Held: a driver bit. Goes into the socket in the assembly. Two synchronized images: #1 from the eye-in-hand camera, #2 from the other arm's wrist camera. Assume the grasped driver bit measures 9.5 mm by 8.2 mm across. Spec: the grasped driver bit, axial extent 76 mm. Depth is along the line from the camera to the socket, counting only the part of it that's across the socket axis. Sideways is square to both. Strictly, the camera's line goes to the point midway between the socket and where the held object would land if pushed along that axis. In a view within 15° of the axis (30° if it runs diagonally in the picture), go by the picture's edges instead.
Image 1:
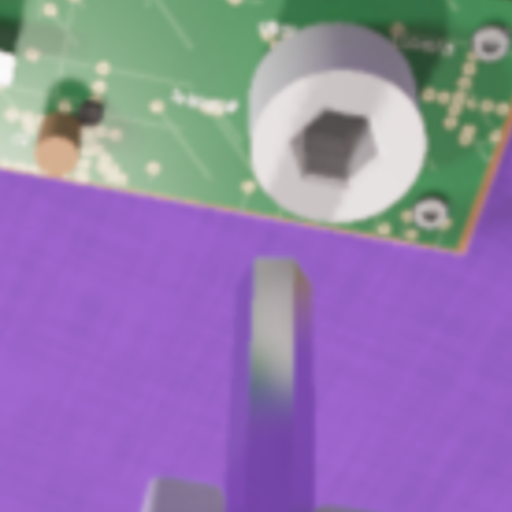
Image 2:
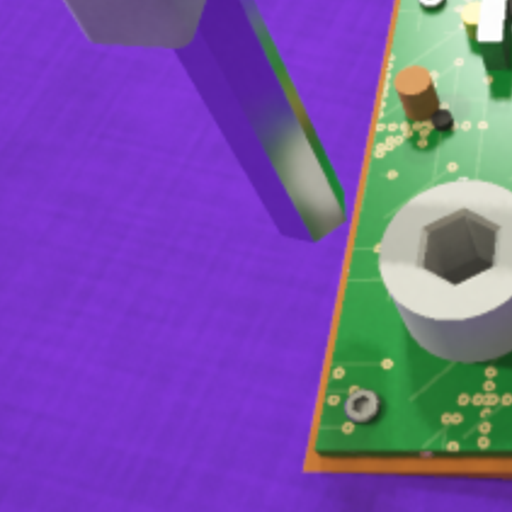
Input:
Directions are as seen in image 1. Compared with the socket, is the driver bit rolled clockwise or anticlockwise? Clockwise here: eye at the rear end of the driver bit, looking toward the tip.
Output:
anticlockwise

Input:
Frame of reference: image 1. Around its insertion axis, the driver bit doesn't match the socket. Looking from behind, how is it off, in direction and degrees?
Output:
Counter-clockwise by 14°

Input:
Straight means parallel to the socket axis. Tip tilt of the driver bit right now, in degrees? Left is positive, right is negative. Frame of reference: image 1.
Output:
-2°

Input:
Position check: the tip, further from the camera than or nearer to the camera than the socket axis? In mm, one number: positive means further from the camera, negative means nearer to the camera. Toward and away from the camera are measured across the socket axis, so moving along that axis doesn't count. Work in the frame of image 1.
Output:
16.5

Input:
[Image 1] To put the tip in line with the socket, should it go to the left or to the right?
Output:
right

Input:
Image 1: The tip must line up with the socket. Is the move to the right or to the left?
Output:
right
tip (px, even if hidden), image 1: [275, 283]
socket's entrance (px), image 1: [337, 148]
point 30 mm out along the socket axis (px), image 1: [354, 294]
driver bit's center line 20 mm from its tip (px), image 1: [272, 382]
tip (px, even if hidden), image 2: [314, 215]
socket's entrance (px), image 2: [459, 247]
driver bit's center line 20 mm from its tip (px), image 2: [261, 114]
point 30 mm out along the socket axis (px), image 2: [404, 100]
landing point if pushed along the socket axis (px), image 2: [321, 227]
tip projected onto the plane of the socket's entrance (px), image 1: [274, 270]

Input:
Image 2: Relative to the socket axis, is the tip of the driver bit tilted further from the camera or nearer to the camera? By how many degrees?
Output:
2 degrees nearer

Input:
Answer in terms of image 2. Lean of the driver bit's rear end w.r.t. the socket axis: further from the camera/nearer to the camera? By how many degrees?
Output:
2 degrees further

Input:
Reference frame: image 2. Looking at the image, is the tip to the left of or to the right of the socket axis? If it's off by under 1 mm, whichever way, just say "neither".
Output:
left

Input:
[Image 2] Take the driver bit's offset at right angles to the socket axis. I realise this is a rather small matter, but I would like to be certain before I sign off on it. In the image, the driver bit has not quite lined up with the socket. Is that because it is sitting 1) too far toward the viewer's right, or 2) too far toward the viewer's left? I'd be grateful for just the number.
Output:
2
